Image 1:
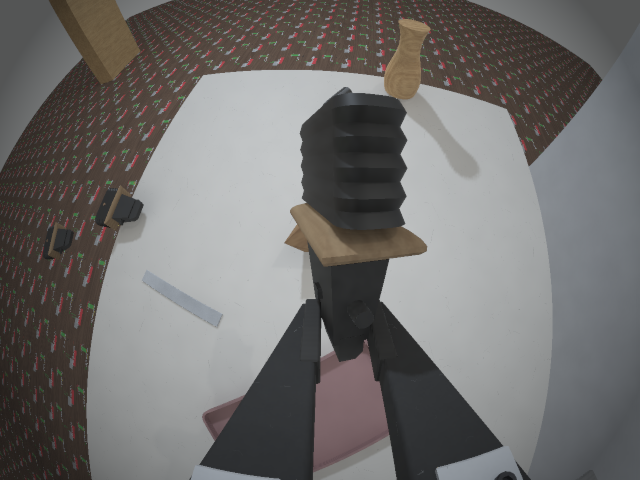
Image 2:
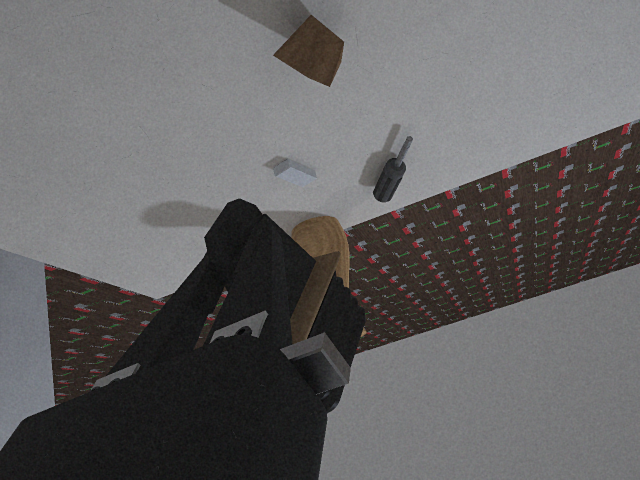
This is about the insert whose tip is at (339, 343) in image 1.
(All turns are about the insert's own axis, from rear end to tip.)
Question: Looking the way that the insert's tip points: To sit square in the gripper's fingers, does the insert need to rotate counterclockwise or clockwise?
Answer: clockwise
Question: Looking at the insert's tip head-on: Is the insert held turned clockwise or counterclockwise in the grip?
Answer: clockwise
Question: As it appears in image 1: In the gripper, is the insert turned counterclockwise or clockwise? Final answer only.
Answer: counterclockwise
